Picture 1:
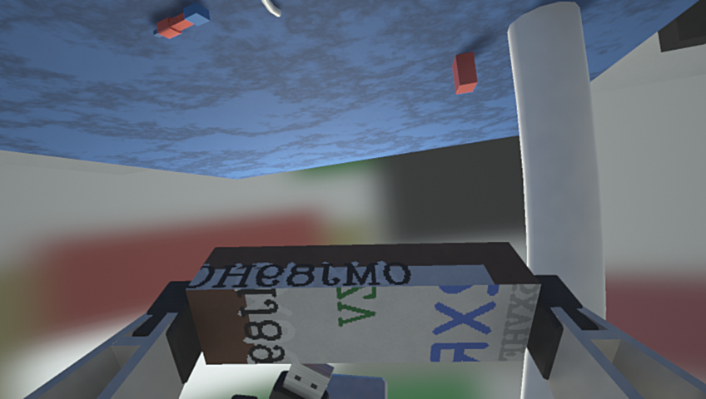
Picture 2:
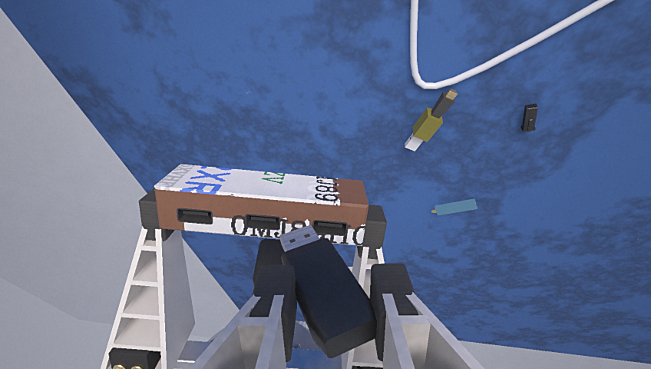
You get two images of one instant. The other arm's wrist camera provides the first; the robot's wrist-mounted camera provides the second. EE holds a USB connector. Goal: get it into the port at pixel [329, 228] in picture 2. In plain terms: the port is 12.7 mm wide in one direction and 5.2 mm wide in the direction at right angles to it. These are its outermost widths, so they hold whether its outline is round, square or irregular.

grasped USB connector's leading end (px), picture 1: (314, 363)
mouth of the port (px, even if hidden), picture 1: (266, 344)
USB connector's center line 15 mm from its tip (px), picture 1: (299, 396)
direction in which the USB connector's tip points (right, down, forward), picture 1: [0.35, -0.86, -0.38]
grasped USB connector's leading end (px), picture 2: (296, 234)
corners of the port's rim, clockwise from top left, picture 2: (314, 220), (346, 223), (345, 235), (313, 232)
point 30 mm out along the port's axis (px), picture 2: (330, 278)
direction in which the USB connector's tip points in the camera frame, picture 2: [-0.36, -0.41, 0.84]
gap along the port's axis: 9.7 mm
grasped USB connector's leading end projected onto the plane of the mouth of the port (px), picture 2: (298, 221)
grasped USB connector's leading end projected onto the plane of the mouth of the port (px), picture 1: (311, 338)
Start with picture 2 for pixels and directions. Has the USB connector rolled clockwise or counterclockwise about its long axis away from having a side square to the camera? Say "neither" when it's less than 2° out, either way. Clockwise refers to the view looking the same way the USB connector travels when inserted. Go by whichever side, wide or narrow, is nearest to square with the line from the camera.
clockwise
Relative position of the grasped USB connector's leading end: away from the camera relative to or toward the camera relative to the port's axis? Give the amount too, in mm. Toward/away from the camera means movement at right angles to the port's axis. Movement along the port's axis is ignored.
toward, 2.0 mm
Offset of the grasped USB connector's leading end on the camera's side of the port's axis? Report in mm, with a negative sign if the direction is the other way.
2.0
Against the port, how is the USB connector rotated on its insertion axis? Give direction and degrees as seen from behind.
Anticlockwise 14°
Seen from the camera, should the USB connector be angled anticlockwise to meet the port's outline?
No
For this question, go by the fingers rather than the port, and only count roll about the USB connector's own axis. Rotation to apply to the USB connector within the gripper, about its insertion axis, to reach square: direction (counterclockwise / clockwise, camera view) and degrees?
clockwise, 7°
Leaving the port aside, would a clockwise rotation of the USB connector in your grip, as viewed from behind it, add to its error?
No
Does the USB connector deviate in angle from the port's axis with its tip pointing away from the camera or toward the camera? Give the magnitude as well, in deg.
toward, 1°
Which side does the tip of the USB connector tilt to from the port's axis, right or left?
left
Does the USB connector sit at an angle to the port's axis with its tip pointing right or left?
left
